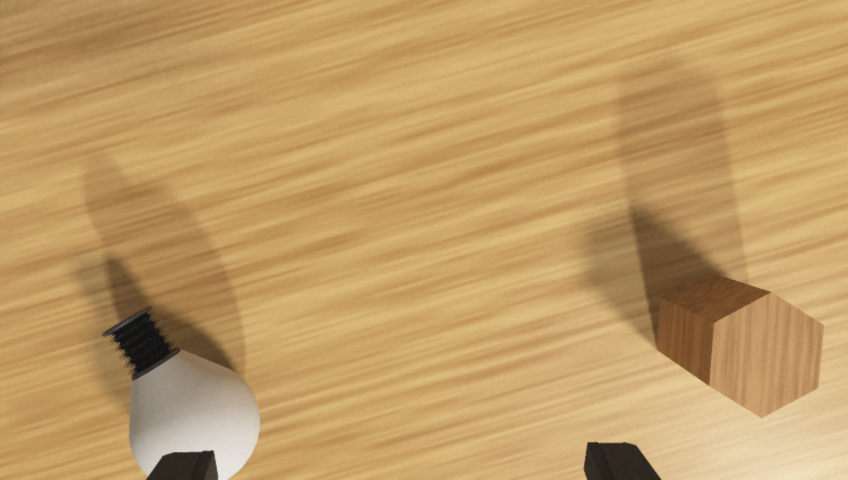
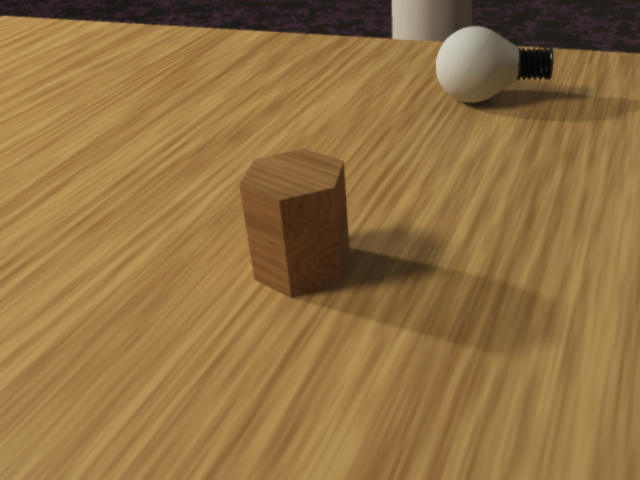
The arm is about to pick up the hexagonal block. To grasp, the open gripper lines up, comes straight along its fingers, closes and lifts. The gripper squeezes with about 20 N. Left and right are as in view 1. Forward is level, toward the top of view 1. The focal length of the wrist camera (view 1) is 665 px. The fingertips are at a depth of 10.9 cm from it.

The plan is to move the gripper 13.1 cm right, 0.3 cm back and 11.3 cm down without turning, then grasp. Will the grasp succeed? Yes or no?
No

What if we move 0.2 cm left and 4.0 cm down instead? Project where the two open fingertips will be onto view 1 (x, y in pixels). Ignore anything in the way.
(255, 384) and (524, 379)

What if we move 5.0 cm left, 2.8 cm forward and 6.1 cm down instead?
(74, 250) and (319, 247)

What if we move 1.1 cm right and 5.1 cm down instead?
(321, 369) and (570, 364)
